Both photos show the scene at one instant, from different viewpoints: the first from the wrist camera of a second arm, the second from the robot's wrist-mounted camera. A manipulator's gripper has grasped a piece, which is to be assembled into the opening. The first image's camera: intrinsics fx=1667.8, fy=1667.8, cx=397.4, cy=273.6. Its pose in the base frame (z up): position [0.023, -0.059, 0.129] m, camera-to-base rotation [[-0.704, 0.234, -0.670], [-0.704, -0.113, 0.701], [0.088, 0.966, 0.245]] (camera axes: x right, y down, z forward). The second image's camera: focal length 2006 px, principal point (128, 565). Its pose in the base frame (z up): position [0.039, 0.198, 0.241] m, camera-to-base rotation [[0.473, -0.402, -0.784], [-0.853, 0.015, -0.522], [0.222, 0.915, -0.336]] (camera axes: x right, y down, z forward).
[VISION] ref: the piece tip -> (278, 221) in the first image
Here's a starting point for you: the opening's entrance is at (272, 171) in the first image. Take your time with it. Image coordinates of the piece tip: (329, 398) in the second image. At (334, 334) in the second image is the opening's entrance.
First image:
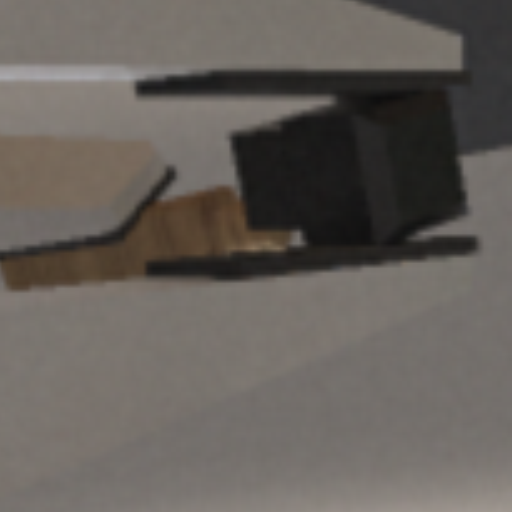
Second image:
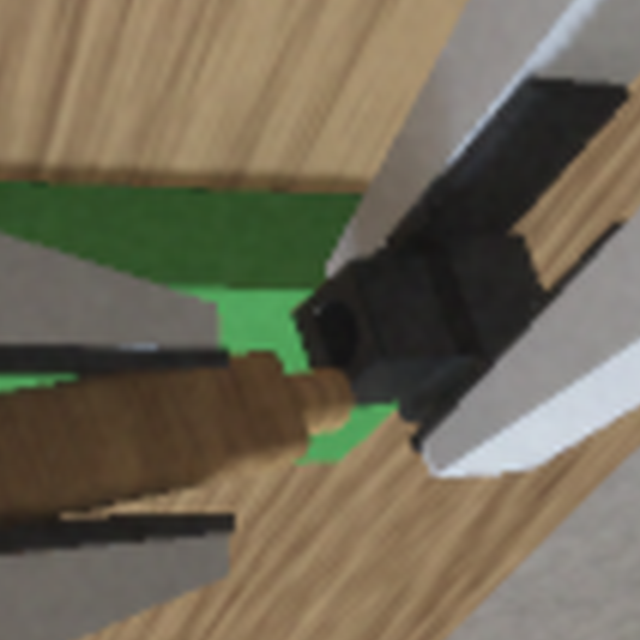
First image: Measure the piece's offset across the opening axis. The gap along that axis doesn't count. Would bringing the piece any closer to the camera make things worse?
No

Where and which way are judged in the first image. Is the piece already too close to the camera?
No

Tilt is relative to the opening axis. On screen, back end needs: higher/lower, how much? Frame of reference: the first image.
Higher, 9°

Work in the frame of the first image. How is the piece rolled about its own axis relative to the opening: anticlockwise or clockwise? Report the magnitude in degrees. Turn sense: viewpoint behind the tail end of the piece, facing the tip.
Can't tell exactly from this view: probably between 16 degrees clockwise and 12 degrees anticlockwise. A closer look or another angle would help.

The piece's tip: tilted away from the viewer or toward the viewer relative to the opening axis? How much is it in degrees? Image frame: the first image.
Away, 5 degrees

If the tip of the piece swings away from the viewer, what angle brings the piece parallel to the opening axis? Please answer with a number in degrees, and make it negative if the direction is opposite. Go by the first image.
-5
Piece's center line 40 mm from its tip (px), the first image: (63, 269)
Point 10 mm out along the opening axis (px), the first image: (216, 173)
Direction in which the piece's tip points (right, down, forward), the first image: [0.74, -0.13, -0.66]
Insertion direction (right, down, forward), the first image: [0.69, 0.02, -0.72]
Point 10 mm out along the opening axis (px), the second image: (251, 339)
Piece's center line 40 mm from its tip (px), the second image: (6, 459)
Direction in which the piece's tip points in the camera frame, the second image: [0.72, -0.18, 0.67]
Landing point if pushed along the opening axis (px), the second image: (347, 397)
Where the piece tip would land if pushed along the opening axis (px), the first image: (291, 221)
